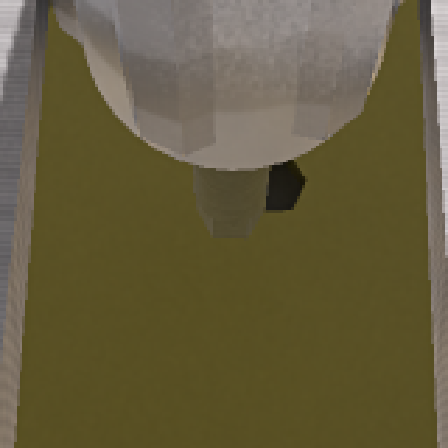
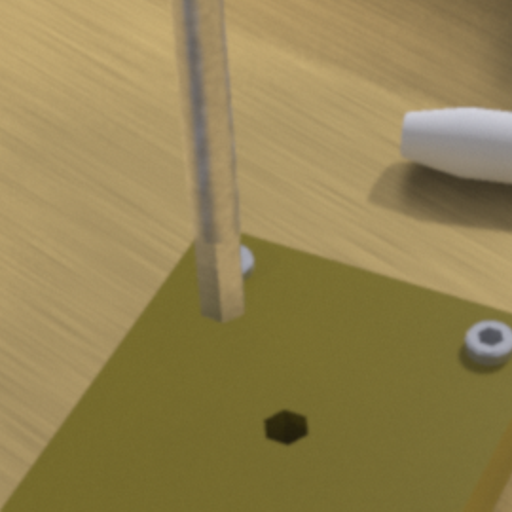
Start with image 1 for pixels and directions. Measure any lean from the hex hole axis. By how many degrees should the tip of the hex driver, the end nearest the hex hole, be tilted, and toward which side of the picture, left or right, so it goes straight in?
1.9° to the left
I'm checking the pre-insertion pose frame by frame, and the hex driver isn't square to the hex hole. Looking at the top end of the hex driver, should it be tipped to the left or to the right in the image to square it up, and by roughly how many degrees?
To the right, about 1.9°
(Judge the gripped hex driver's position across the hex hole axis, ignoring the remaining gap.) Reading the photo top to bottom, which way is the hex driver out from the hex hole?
Toward the bottom
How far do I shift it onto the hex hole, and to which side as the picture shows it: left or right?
4 mm to the right
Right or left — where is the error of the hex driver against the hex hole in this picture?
Left
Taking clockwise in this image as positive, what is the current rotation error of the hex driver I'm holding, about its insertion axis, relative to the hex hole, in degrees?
+5.2°
